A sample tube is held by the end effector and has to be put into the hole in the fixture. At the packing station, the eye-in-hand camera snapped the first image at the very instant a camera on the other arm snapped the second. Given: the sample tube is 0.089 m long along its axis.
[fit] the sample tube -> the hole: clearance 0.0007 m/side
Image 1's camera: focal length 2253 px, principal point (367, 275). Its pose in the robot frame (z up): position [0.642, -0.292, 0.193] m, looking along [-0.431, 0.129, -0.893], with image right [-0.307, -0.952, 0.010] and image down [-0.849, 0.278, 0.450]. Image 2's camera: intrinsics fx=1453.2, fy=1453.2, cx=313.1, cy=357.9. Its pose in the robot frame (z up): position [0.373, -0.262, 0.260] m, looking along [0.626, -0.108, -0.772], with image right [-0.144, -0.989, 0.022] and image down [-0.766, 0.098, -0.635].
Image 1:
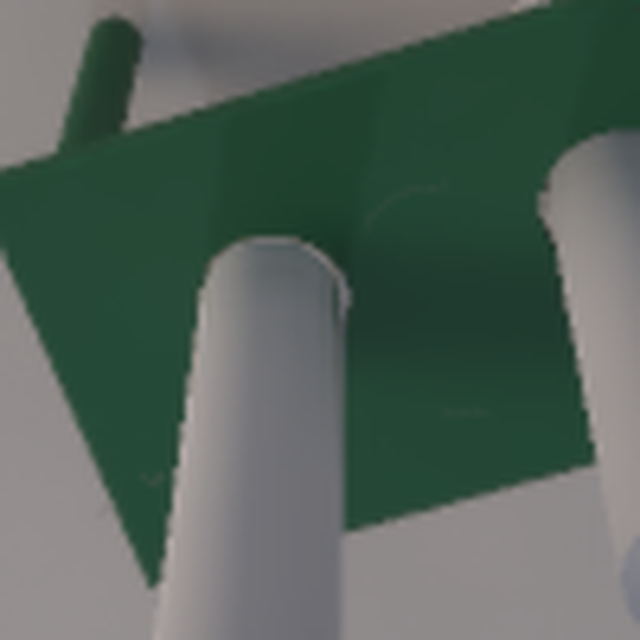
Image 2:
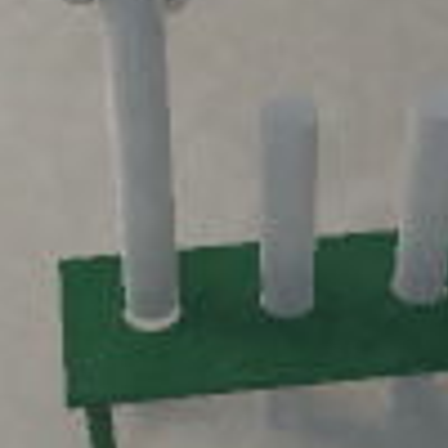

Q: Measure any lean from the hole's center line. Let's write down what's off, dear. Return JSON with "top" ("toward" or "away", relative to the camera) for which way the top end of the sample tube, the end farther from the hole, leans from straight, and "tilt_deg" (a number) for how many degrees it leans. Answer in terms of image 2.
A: {"top": "away", "tilt_deg": 3}
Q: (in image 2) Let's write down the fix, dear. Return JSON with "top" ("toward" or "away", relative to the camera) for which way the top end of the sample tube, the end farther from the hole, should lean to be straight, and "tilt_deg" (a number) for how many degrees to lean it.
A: {"top": "toward", "tilt_deg": 3}
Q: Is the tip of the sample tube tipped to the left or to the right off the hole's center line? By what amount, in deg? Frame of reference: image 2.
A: left, 1°
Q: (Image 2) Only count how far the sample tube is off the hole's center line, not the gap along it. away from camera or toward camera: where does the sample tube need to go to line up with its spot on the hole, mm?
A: toward camera, 1 mm
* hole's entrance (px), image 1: (272, 306)
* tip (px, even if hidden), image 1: (271, 297)
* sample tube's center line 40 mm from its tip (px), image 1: (253, 570)
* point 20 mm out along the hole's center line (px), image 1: (264, 441)
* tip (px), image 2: (152, 303)
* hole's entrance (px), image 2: (151, 308)
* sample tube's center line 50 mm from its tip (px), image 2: (138, 103)
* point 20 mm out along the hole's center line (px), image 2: (145, 238)
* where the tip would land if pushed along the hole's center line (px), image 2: (152, 304)
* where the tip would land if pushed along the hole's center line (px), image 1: (271, 295)
